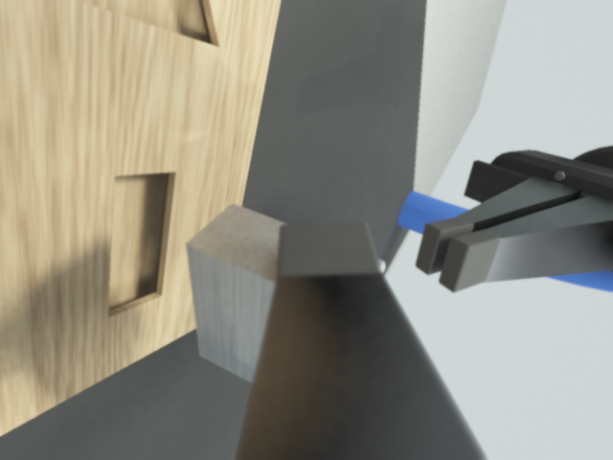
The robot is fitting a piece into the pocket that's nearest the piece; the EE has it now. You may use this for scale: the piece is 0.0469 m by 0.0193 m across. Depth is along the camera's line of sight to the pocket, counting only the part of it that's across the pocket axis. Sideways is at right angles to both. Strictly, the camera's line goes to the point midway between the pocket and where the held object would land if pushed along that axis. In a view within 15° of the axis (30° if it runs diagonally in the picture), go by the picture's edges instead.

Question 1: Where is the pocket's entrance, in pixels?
[142, 244]

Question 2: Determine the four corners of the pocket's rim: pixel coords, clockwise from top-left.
[114, 175], [176, 171], [162, 295], [108, 317]

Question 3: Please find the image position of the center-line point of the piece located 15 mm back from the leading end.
[257, 304]

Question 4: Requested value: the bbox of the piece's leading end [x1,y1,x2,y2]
[185, 206, 230, 351]

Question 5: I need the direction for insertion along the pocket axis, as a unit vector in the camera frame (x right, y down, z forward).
[-0.82, -0.39, 0.42]

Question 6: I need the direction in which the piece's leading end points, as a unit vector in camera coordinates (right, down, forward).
[-0.90, -0.35, 0.25]

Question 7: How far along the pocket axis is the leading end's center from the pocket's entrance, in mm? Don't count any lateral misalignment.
30.1 mm

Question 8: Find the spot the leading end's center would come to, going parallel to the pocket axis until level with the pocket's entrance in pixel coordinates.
[146, 242]

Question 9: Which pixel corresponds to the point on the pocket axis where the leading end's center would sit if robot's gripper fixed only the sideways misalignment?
[208, 287]

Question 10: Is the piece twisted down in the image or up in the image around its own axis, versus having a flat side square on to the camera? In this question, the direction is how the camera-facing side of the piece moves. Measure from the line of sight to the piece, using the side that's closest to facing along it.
Up

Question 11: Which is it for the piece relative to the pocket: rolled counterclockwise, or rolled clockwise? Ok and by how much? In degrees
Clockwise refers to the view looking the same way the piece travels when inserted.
Counterclockwise, 19°

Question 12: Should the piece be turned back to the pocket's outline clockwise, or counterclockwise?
clockwise

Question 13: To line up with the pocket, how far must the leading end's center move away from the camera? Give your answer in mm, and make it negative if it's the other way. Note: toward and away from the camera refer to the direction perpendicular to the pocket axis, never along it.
-1.0

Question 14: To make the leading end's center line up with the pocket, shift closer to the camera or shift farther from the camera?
Closer

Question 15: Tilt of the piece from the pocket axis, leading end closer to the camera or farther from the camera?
Closer

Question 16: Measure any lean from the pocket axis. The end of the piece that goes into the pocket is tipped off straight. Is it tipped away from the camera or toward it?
toward
